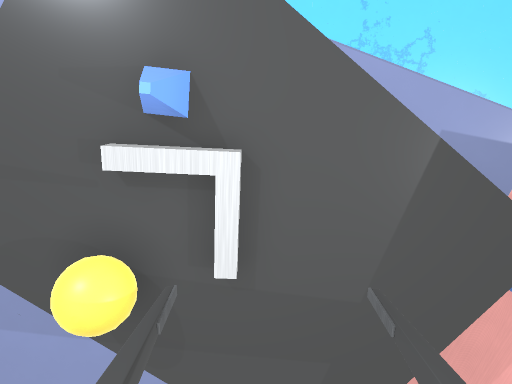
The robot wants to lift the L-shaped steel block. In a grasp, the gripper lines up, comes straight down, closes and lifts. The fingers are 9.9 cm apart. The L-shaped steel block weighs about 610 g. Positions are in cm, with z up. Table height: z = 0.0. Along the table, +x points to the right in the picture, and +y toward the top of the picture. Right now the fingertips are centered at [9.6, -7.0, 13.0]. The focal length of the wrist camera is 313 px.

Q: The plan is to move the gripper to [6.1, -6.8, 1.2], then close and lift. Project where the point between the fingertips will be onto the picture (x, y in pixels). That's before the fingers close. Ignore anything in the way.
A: [227, 214]

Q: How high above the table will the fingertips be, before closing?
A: 1.2 cm

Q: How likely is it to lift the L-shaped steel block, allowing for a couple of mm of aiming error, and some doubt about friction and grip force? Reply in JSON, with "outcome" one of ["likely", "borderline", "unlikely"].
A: {"outcome": "borderline"}
